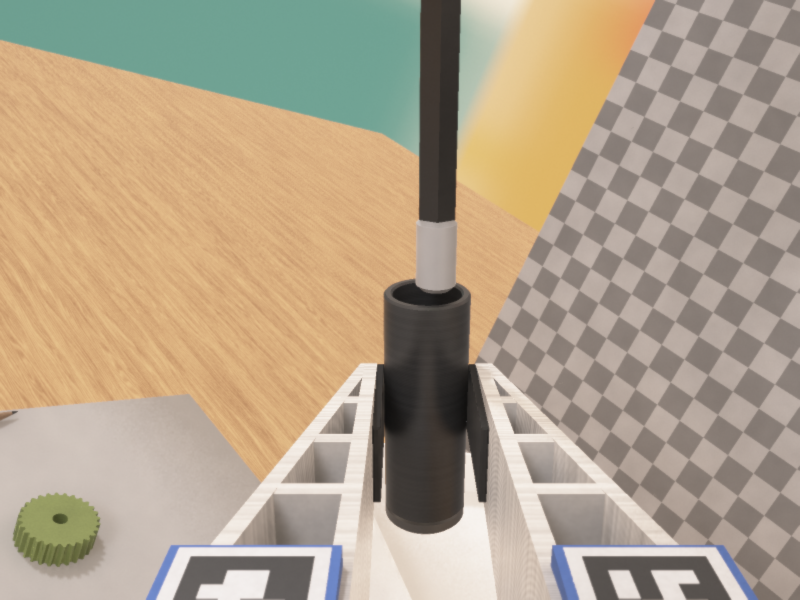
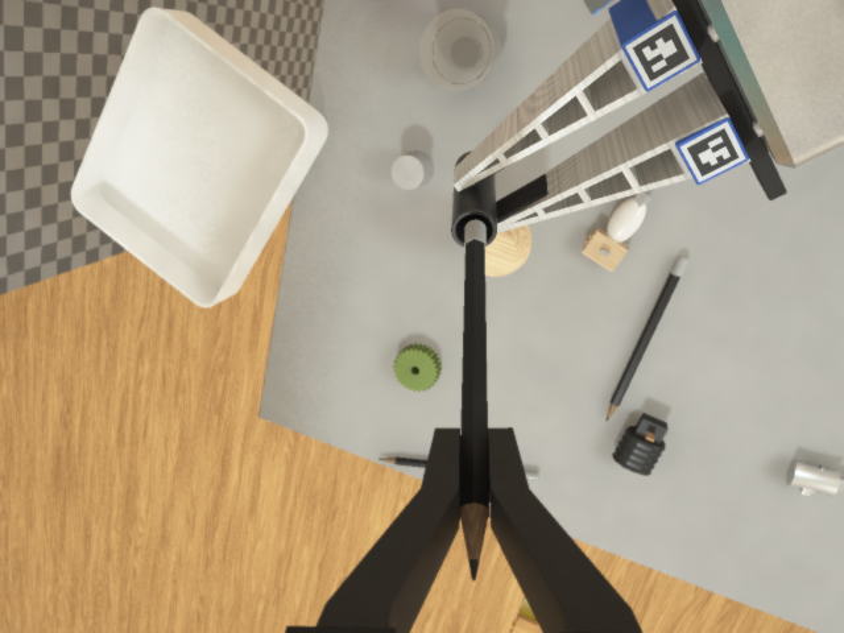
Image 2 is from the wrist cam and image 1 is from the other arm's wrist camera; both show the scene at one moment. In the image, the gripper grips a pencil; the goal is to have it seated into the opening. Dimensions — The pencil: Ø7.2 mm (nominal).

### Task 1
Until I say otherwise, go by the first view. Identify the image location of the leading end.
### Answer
[435, 288]
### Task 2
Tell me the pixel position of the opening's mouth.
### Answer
[427, 292]
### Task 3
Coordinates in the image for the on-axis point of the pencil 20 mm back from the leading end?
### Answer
[437, 179]
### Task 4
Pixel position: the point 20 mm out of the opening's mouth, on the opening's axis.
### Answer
[428, 184]
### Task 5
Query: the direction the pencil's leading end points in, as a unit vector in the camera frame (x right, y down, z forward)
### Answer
[0.00, 0.93, 0.37]
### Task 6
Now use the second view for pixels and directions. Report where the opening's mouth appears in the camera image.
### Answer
[474, 230]
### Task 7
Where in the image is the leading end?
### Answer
[475, 227]
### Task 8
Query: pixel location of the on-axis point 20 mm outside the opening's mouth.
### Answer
[474, 262]
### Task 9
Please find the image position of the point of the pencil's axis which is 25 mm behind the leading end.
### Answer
[475, 268]
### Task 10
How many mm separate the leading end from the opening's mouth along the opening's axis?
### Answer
1.3 mm
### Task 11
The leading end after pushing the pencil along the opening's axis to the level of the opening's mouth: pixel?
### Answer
[475, 225]
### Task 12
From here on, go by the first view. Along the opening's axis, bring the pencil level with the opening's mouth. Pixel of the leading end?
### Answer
[435, 295]
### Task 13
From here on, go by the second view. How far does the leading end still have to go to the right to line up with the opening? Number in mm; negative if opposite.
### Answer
-0.4
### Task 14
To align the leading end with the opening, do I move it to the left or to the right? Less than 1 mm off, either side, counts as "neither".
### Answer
neither
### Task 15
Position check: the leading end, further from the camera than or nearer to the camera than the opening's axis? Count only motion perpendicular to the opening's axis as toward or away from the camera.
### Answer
nearer
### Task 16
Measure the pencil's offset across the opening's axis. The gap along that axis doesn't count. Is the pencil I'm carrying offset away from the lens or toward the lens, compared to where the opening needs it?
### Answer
It's offset toward the lens.
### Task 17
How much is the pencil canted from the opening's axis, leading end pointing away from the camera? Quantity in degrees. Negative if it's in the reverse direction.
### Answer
0
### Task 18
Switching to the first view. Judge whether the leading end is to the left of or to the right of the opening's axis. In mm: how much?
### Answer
1.5 mm right
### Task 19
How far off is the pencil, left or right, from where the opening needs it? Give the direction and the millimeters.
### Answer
1.5 mm right
